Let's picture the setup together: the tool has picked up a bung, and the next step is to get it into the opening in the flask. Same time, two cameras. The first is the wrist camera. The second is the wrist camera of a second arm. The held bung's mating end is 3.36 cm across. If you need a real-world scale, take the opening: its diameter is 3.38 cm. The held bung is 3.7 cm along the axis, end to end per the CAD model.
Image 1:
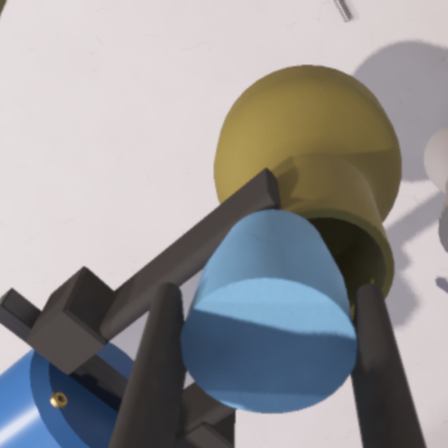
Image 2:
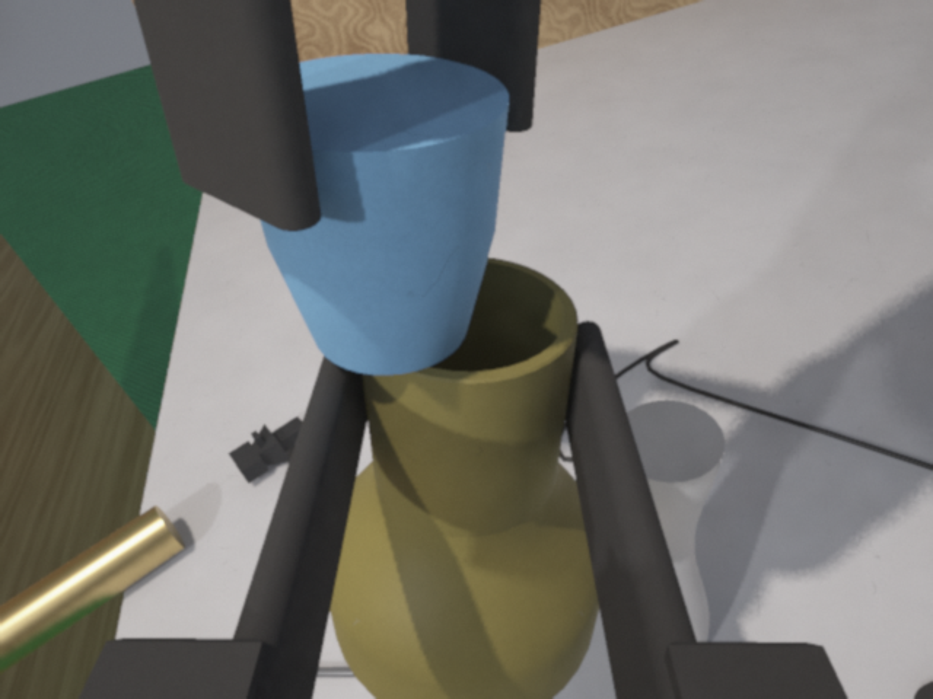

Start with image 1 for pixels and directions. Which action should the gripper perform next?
Swing the bung's back end 2° right, pivoting on its leading end. Move the bung 11.4 mm right and 7.6 mm to the far side. Then push it straight in.
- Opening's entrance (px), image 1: (320, 276)
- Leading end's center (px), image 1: (273, 255)
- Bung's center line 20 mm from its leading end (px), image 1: (271, 301)
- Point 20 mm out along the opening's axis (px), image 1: (326, 321)
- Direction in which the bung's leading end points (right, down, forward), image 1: [0.05, -0.60, 0.80]
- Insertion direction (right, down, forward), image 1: [0.01, -0.58, 0.82]
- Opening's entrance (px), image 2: (467, 309)
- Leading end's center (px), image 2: (390, 323)
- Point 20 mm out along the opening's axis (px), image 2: (468, 202)
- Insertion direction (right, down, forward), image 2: [-0.01, 0.79, 0.61]
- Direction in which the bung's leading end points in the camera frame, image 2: [-0.01, 0.76, 0.65]
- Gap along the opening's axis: 0.7 mm
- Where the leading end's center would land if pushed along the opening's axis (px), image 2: (391, 326)
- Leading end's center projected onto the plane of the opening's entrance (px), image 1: (273, 254)
